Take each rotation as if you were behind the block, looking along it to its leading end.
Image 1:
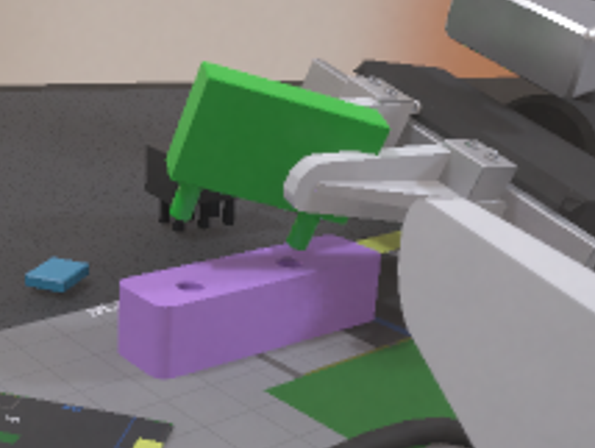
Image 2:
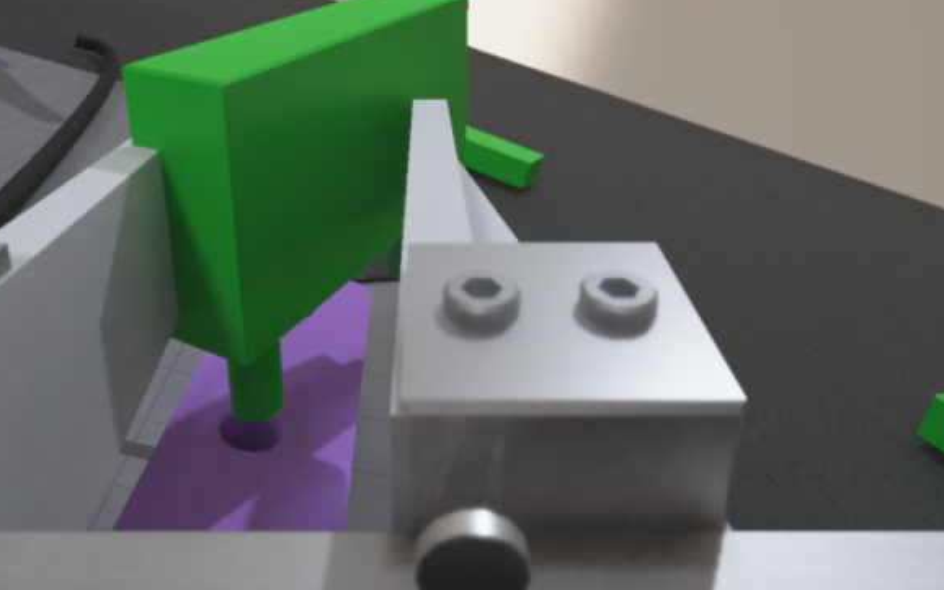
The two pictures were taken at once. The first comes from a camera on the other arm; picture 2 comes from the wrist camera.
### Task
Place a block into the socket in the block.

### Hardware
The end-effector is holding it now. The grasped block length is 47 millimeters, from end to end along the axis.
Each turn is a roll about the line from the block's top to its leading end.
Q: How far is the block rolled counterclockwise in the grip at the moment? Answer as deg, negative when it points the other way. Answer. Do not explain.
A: -28
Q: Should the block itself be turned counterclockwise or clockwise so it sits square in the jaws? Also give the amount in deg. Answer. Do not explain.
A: 28° counterclockwise
